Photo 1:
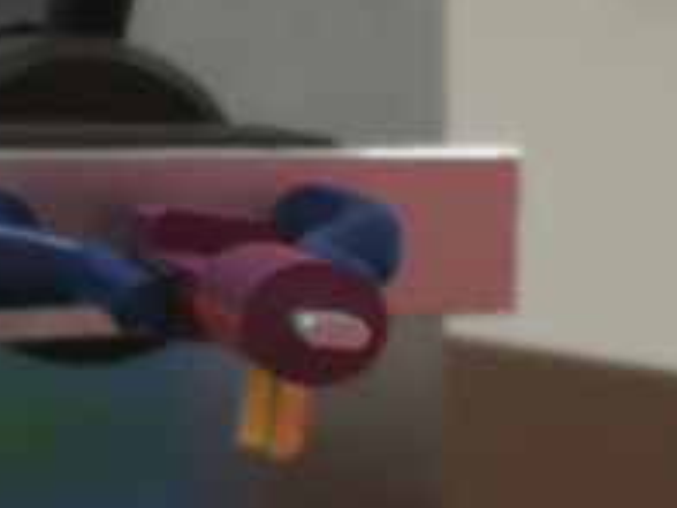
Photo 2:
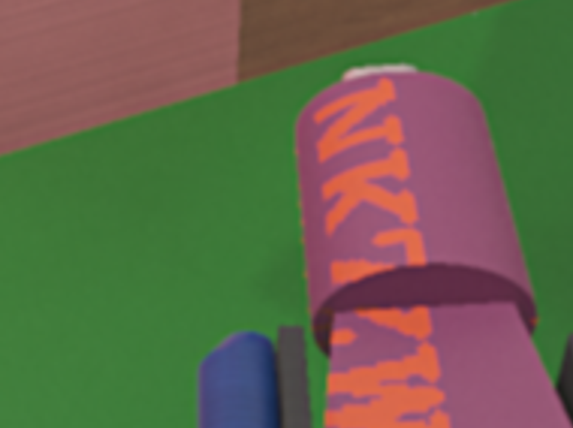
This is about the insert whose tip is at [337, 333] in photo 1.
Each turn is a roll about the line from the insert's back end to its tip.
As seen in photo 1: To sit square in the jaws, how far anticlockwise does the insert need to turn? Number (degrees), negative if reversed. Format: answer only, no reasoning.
7.9

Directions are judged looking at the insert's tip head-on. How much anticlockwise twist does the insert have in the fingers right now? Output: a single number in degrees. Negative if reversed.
-7.9

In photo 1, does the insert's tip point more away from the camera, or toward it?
toward

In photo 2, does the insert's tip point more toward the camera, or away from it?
away
